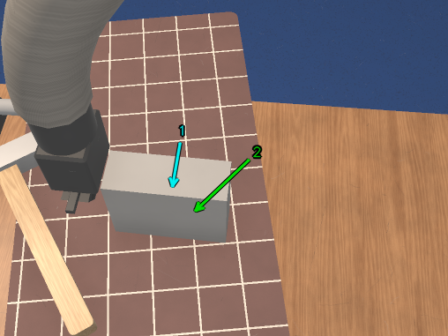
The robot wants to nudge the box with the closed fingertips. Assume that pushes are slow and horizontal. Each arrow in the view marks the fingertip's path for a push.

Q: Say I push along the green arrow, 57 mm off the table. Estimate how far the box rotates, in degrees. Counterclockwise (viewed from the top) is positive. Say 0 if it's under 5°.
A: -37
